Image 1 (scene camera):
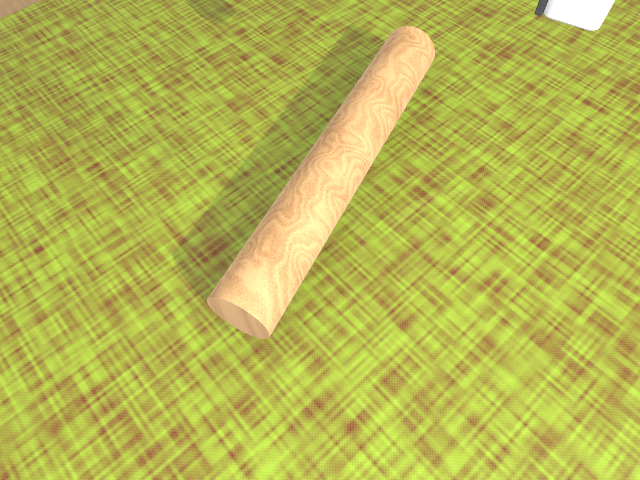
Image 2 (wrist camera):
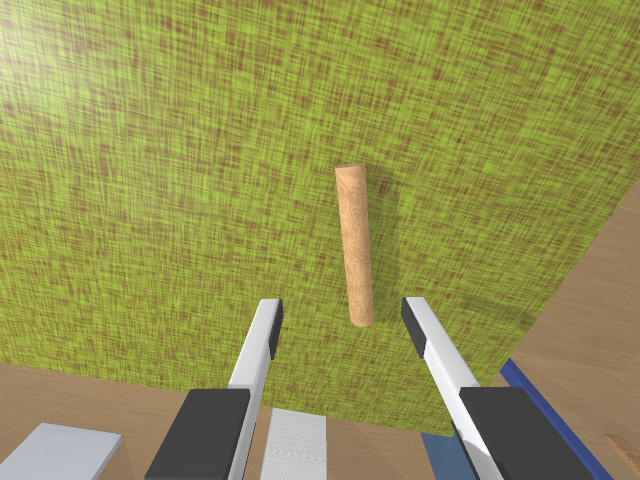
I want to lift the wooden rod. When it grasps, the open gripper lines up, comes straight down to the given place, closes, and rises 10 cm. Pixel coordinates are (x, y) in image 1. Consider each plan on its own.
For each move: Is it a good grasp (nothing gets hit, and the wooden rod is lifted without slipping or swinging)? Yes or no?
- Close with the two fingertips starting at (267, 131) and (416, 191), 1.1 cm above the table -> Yes
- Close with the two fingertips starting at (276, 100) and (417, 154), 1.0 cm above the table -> Yes
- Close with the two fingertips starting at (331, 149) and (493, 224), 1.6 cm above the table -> No
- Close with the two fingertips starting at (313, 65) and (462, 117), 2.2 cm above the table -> No
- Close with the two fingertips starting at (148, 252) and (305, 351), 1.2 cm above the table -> Yes
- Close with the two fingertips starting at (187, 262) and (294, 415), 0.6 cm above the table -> No
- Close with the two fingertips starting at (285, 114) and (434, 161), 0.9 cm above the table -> Yes
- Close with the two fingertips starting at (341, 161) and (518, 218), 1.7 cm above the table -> No
